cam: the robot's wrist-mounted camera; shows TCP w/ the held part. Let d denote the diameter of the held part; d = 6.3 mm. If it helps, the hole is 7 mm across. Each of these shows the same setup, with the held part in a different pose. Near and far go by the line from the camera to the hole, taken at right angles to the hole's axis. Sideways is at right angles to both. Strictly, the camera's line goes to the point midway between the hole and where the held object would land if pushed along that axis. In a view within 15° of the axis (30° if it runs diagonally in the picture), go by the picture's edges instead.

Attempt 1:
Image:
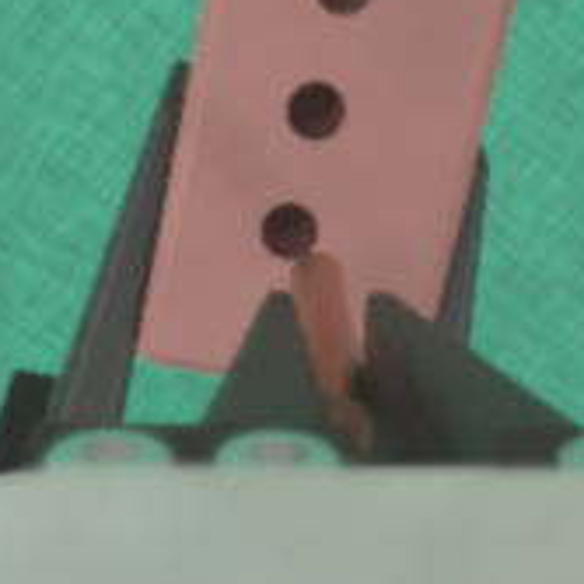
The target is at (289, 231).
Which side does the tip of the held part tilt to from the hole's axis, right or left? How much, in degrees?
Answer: right, 1.6°
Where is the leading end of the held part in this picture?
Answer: (316, 278)

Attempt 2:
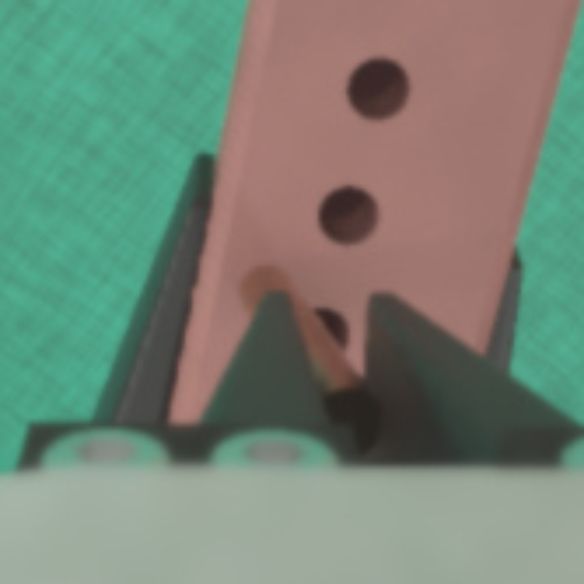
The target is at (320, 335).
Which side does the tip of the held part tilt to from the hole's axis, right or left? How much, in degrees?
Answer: left, 6.0°
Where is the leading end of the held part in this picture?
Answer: (265, 291)

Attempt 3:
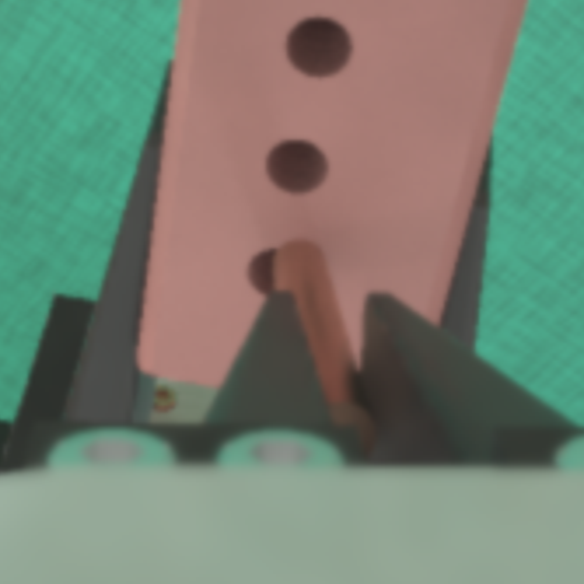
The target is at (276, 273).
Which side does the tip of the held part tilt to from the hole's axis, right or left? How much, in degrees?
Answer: left, 6.0°
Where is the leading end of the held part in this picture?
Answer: (299, 265)

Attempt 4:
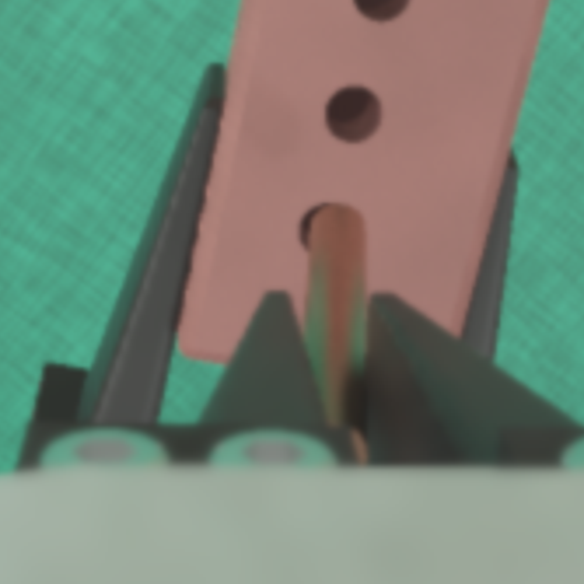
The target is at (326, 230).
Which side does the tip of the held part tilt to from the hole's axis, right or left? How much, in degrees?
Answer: right, 7.8°
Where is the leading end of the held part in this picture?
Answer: (338, 229)

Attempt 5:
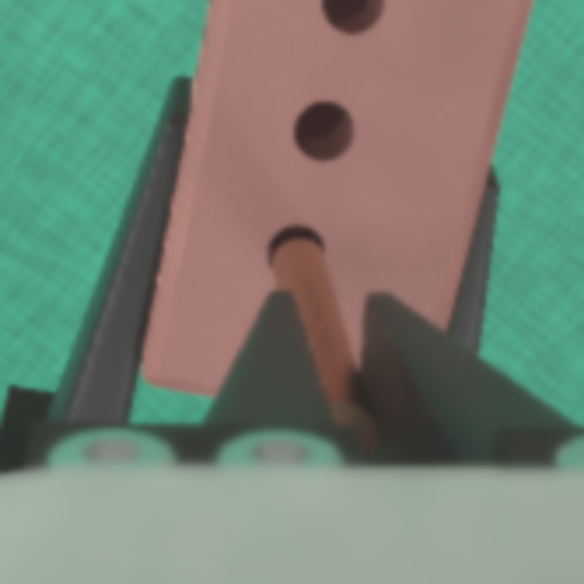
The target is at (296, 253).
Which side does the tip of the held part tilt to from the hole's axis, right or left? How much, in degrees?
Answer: 0.0°
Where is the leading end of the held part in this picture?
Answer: (299, 265)

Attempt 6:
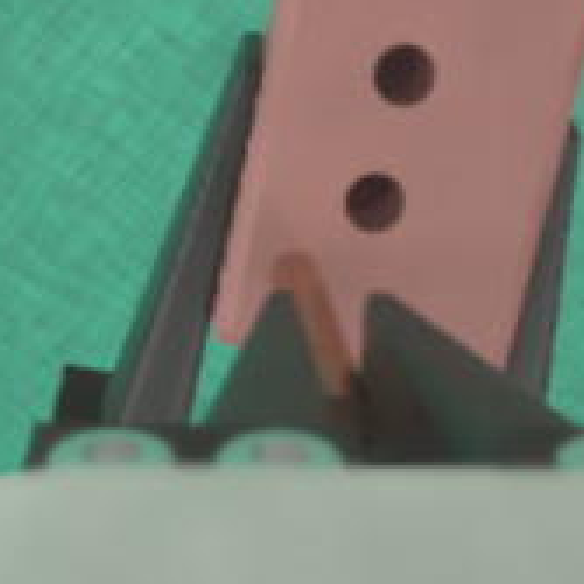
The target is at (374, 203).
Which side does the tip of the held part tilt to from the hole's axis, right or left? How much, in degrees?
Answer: left, 0.6°
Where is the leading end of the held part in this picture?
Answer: (295, 277)

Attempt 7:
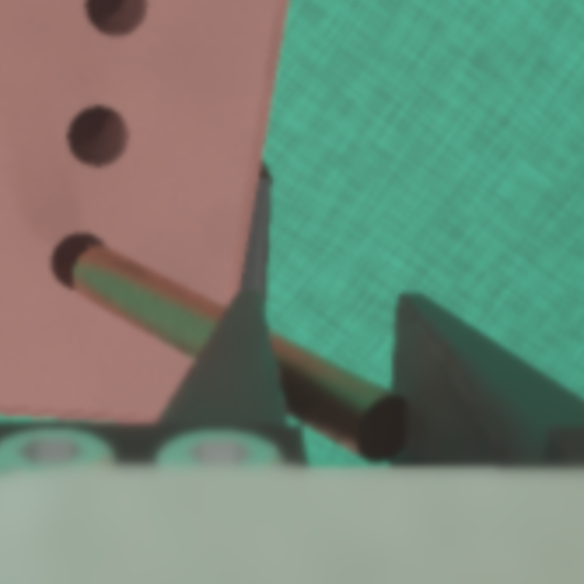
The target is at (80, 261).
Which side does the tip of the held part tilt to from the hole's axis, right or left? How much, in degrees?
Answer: left, 16.3°
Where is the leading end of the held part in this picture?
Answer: (98, 273)

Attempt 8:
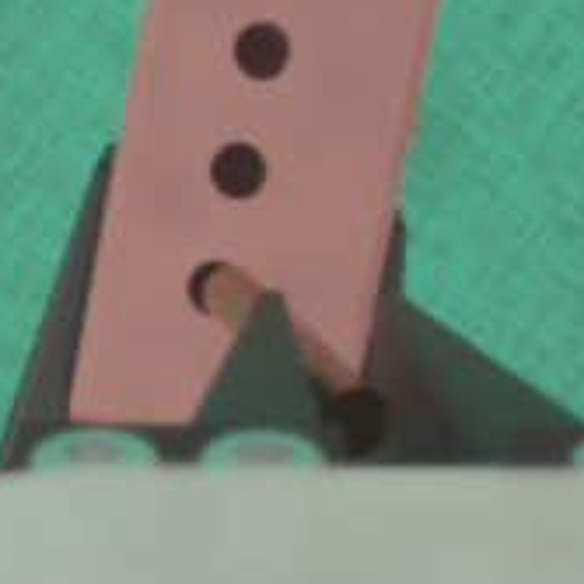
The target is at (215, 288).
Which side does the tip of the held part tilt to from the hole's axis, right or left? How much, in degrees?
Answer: left, 10.4°
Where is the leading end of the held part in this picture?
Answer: (230, 292)
